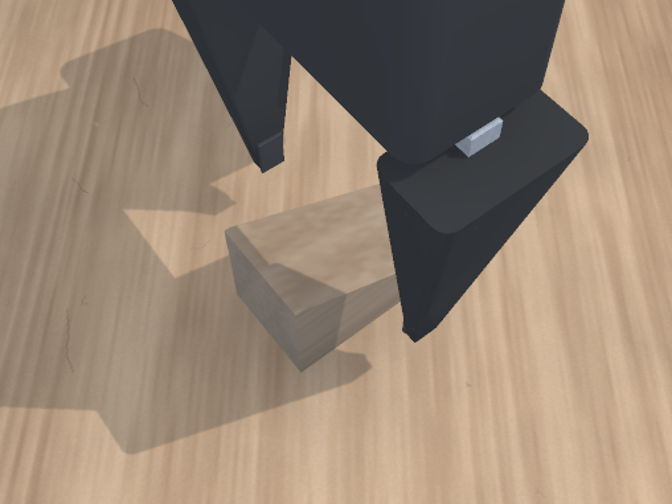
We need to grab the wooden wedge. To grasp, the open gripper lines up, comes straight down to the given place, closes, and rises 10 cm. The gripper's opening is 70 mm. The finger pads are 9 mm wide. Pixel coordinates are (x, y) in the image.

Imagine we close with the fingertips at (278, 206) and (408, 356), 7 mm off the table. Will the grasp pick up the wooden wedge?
Yes.
